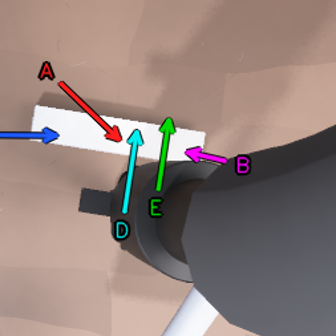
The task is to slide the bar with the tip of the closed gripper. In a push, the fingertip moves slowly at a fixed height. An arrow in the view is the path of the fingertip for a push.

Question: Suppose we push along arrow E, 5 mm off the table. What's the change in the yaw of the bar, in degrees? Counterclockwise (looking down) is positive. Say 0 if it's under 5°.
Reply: 30

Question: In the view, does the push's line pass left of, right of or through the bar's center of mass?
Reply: Right of it

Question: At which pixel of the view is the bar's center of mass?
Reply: (115, 136)

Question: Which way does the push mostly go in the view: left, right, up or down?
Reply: up

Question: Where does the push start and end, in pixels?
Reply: From (158, 189) to (168, 120)
